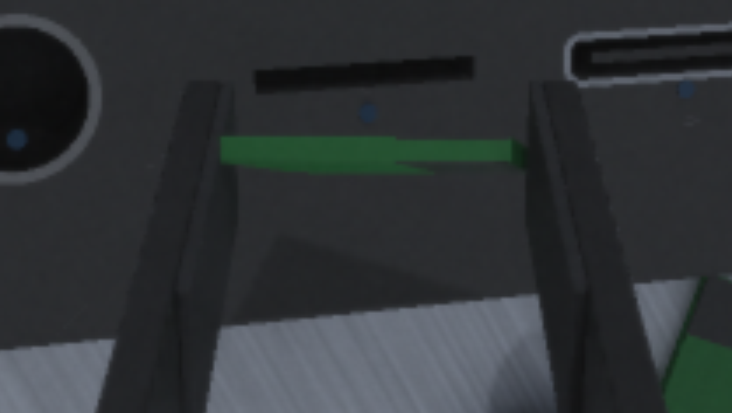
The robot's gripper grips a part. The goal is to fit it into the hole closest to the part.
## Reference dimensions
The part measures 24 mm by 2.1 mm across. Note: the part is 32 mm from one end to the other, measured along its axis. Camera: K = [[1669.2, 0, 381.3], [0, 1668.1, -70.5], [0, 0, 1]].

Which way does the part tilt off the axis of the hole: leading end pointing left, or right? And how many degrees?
22.2° right

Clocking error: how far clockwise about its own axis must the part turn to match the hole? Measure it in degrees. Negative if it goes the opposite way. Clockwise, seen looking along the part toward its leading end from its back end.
-3.1

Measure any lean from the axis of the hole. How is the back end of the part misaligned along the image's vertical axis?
Tilted up

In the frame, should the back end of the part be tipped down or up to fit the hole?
down

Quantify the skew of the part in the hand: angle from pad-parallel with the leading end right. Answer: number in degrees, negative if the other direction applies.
8.5

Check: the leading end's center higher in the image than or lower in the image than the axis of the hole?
Lower

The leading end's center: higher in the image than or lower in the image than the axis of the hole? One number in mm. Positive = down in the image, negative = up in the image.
6.3

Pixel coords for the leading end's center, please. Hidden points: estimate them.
[414, 162]

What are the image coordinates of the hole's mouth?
[366, 74]

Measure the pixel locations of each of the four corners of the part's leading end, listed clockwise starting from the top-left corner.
[295, 151], [535, 152], [535, 174], [295, 172]

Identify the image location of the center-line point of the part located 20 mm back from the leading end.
[384, 155]

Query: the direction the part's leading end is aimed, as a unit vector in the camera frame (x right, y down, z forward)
[0.15, 0.17, 0.97]

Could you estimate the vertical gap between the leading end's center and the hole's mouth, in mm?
16.6

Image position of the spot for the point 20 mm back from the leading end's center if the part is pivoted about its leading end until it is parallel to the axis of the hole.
[474, 208]

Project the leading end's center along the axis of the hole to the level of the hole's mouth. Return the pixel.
[374, 131]

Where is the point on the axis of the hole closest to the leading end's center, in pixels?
[405, 100]
